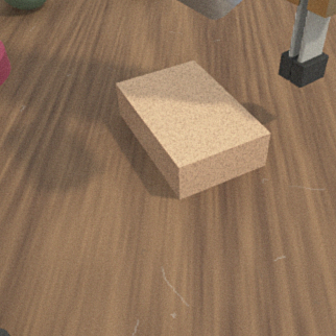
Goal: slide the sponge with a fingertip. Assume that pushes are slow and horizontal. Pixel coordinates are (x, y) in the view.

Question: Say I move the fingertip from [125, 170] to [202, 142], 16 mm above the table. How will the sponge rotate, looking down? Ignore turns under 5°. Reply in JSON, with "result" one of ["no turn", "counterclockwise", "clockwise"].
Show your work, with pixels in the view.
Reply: In the view, it goes mostly right.
The center of mass is at [187, 122].
The push's line passes below the center of mass.
Pushing right, below the center of mass, turns it counterclockwise.
Answer: {"result": "counterclockwise"}
